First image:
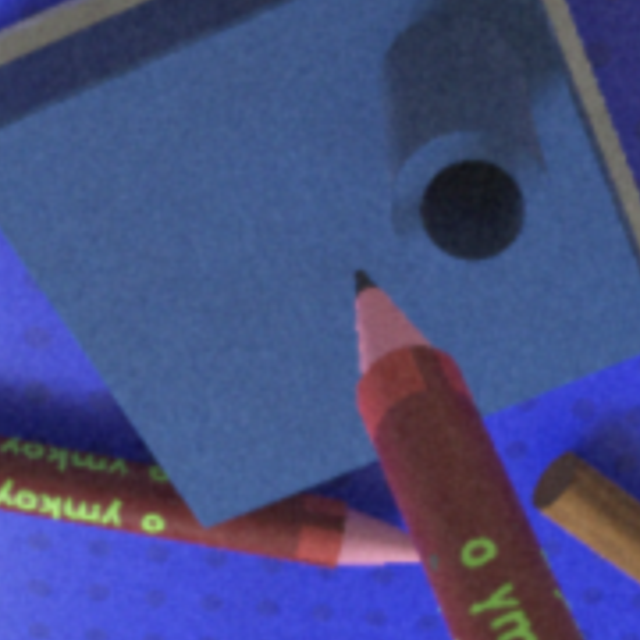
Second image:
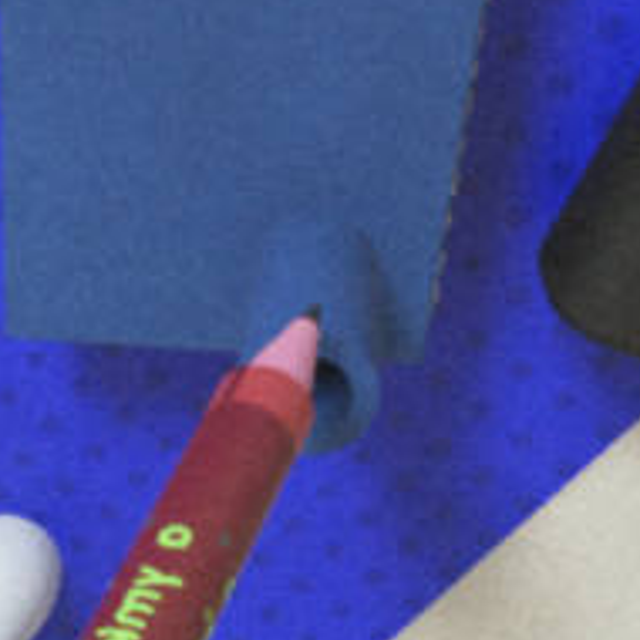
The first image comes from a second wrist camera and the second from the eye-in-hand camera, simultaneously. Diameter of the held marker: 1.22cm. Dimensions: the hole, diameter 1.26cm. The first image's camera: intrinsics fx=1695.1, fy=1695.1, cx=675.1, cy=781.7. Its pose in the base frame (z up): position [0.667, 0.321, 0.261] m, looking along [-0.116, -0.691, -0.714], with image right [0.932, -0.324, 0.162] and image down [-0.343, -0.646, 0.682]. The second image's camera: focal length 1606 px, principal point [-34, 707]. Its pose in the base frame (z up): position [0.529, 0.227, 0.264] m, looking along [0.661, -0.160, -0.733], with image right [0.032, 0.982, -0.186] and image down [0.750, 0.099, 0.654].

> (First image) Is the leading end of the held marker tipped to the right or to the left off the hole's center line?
left
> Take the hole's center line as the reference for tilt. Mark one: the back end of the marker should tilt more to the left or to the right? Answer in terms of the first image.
left
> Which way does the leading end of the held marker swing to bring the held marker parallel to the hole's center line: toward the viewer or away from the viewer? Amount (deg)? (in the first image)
11° away
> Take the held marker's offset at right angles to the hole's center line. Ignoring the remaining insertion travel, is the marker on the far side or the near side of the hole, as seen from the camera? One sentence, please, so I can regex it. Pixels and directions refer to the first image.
It is on the far side.
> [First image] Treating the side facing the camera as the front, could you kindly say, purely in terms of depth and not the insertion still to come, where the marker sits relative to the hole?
Behind it
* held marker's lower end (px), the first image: [359, 273]
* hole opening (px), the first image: [473, 211]
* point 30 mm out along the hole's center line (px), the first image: [494, 335]
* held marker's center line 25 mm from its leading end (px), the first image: [418, 410]
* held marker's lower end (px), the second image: [316, 307]
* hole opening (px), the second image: [306, 396]
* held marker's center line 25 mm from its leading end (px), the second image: [256, 424]
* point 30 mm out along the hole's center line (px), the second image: [298, 520]
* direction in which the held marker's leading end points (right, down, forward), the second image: [0.42, -0.71, 0.57]
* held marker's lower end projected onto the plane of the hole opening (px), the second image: [317, 295]
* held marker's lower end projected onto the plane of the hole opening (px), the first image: [358, 260]
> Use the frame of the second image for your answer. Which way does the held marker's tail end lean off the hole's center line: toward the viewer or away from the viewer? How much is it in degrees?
7° away
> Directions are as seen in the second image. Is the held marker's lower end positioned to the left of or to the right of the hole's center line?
right
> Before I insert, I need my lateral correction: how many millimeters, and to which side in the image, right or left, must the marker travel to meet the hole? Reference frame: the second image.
0.7 mm, left
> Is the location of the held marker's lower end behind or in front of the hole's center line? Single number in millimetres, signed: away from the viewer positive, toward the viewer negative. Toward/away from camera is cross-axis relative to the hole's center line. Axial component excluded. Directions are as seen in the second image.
-15.1
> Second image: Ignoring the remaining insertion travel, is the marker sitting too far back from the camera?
No.
